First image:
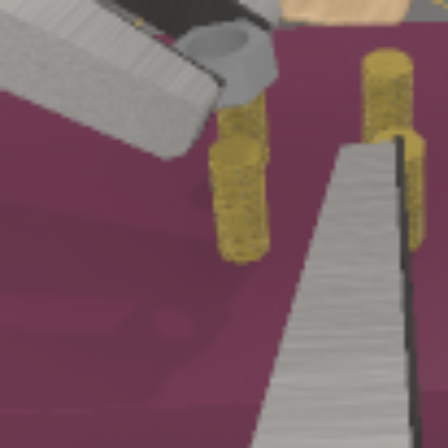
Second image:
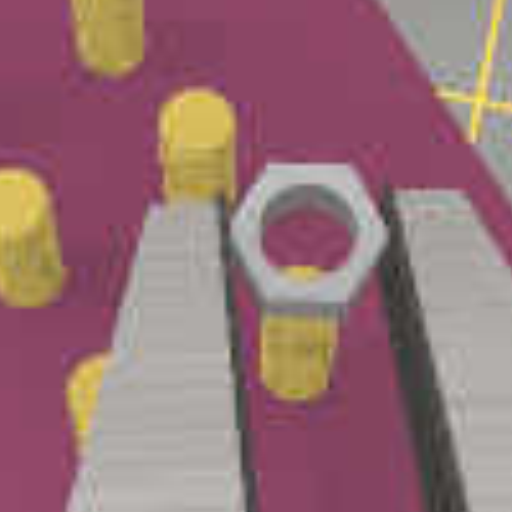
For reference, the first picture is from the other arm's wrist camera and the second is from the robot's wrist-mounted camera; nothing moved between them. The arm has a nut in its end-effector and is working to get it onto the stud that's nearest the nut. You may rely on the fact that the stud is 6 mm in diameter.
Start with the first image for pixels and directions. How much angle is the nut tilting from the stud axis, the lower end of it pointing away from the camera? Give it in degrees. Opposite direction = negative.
-7
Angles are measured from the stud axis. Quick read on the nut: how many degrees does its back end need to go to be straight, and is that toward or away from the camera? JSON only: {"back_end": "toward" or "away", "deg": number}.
{"back_end": "toward", "deg": 7}
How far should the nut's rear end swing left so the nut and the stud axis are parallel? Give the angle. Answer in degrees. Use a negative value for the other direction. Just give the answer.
-7
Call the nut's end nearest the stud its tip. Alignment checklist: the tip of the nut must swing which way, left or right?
left
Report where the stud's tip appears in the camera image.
(234, 150)
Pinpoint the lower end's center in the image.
(226, 87)
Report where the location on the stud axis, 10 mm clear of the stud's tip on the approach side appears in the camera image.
(228, 72)
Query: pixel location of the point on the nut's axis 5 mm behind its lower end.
(216, 44)
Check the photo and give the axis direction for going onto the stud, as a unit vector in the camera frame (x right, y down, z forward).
[-0.04, 0.76, 0.65]
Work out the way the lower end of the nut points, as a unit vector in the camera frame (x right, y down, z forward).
[0.11, 0.81, 0.58]
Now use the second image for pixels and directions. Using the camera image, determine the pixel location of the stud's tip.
(302, 298)
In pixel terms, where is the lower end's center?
(306, 253)
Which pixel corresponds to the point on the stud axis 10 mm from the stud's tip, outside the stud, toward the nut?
(307, 237)
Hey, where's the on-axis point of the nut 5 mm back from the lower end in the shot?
(307, 231)
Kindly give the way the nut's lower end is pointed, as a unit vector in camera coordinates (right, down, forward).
[0.00, 0.25, 0.97]
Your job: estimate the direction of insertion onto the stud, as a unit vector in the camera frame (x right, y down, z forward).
[-0.03, 0.41, 0.91]
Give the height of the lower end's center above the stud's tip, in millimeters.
8.1
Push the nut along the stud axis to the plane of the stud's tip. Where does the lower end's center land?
(302, 302)
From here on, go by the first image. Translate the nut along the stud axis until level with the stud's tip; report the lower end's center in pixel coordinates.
(232, 149)
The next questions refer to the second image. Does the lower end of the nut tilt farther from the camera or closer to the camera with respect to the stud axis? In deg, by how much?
10° farther
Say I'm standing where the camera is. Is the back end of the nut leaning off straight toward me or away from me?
Toward
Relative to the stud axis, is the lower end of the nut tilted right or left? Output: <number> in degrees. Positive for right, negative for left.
1
